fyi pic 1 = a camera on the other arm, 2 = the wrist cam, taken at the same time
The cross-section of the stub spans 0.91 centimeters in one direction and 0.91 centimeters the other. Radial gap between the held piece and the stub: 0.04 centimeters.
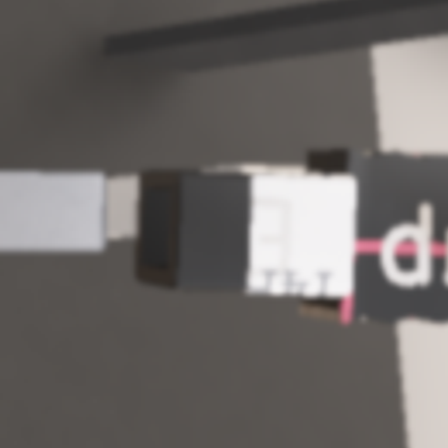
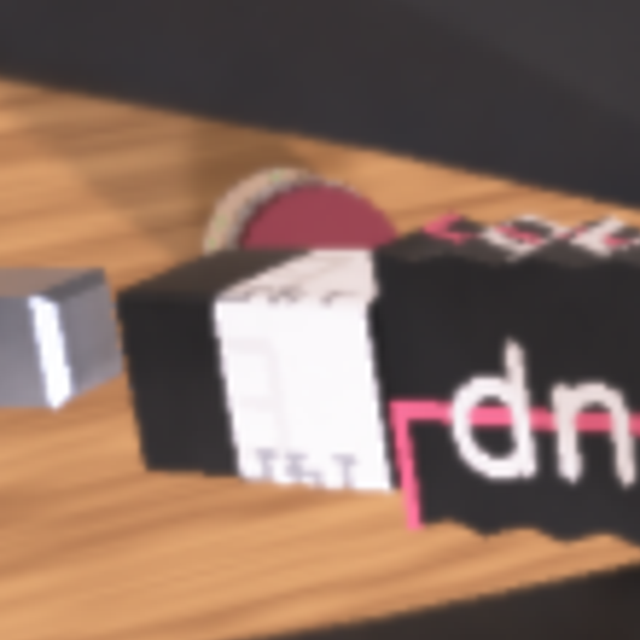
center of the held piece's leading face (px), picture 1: (155,227)
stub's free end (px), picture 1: (96,212)
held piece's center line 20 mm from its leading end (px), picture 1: (306,233)
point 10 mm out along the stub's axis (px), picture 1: (171,212)
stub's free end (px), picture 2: (89,336)
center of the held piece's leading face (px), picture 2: (186,356)
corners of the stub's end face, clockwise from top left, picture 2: (53,305), (108,282), (123,365), (70,390)
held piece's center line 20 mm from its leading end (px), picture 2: (403,368)
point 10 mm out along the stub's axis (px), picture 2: (197,335)
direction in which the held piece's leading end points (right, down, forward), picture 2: [-0.93, -0.05, 0.37]
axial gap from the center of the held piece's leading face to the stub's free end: 8.1 mm
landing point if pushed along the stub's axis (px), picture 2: (98,356)
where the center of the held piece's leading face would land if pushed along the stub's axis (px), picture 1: (94,227)
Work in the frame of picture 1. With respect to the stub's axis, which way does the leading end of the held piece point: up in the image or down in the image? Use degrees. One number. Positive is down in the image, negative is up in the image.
-2
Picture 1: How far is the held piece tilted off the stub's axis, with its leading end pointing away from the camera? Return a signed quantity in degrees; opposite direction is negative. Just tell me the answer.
4
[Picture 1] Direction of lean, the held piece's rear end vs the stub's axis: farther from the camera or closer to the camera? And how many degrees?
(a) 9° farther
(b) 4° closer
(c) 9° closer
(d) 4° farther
b
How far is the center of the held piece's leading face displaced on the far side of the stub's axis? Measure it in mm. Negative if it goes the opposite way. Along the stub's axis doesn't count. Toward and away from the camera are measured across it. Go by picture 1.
0.7
